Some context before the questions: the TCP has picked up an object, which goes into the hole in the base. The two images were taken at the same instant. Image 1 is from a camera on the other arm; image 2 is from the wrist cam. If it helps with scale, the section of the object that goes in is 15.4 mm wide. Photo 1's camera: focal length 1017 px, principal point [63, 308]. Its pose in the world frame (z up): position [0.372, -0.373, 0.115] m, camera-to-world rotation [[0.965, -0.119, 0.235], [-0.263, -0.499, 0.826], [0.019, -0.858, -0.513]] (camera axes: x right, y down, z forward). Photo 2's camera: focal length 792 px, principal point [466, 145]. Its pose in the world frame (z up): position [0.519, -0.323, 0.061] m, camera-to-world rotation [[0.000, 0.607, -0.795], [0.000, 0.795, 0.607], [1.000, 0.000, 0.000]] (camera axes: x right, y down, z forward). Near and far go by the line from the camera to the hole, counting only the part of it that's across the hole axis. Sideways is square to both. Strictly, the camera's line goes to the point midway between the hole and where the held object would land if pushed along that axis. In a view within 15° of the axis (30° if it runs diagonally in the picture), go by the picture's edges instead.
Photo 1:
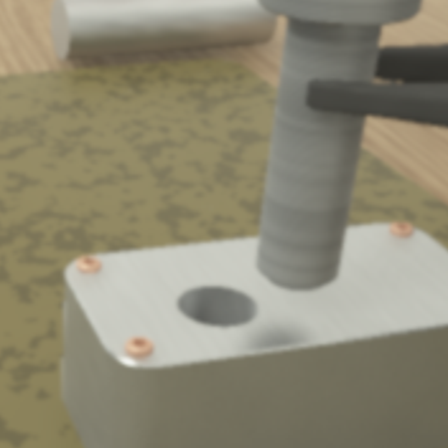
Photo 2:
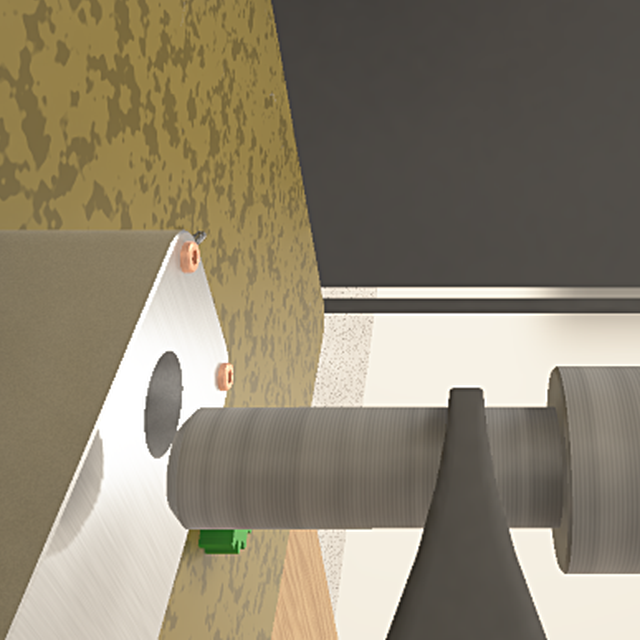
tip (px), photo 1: [295, 276]
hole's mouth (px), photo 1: [217, 305]
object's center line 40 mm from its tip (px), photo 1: [326, 70]
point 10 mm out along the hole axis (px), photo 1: [222, 260]
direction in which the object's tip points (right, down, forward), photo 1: [-0.02, 0.86, 0.51]
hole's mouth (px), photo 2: [164, 403]
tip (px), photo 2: [181, 466]
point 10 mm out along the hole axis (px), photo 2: [230, 403]
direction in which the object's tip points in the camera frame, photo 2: [-1.00, 0.00, 0.00]
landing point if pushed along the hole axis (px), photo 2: [127, 466]
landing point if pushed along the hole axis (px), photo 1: [290, 309]
